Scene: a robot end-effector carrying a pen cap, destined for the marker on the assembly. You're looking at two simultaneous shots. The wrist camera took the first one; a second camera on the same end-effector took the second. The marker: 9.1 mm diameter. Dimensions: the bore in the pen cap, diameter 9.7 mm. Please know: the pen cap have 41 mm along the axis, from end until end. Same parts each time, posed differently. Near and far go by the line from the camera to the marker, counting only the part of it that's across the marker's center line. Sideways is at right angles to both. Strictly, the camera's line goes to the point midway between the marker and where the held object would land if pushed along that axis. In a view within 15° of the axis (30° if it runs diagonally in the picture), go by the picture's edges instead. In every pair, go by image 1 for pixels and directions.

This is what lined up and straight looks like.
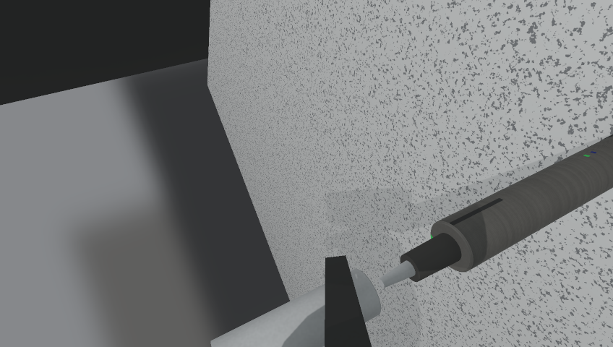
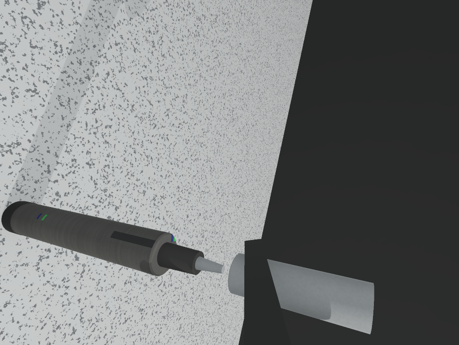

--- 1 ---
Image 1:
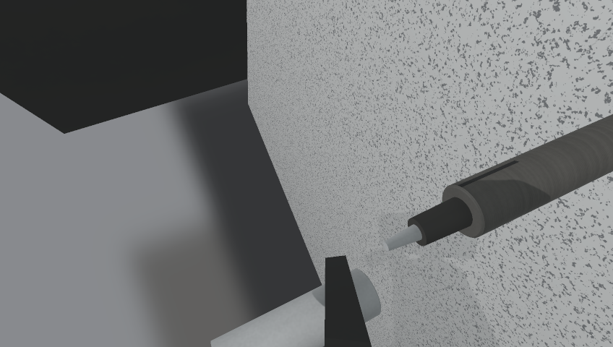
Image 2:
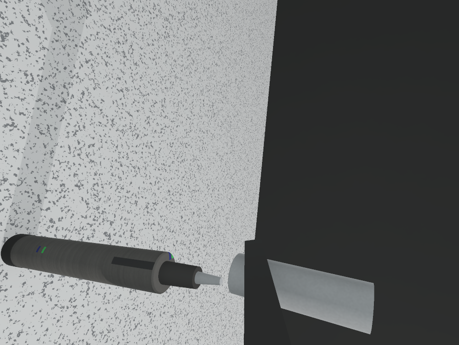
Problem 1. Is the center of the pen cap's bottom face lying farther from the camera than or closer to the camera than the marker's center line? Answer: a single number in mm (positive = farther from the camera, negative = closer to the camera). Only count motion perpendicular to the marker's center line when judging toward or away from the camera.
5

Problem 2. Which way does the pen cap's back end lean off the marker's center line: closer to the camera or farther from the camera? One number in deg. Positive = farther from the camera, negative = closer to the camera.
-6
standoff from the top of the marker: 9 mm

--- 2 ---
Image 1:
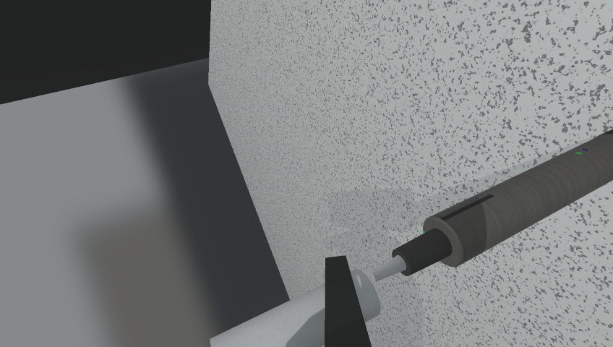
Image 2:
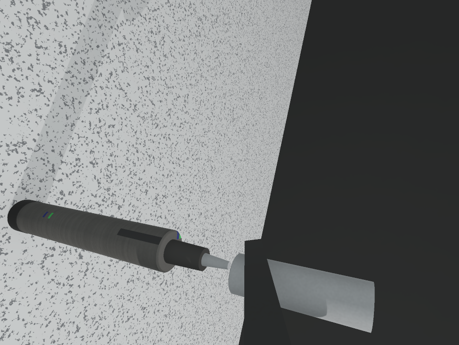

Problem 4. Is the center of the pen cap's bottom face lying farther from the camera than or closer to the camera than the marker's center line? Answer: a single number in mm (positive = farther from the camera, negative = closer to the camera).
-1

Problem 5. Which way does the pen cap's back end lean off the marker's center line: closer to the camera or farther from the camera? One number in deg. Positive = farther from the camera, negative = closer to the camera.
0
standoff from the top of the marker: 4 mm

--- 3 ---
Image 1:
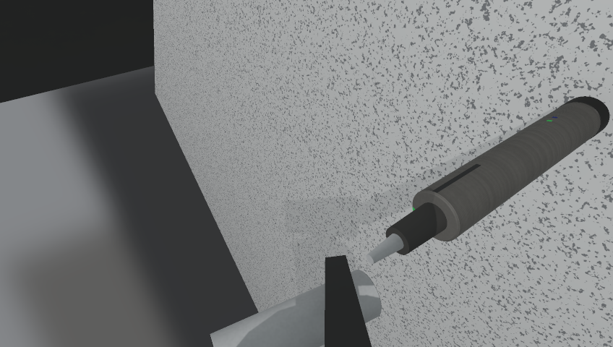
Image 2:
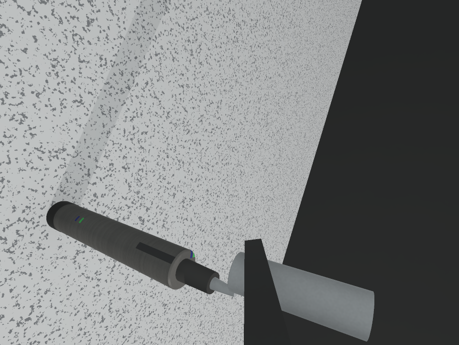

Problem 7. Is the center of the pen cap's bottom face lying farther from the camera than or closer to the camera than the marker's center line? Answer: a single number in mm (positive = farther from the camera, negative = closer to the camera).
10

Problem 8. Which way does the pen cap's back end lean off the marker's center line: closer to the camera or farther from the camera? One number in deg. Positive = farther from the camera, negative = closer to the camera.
0
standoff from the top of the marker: 1 mm
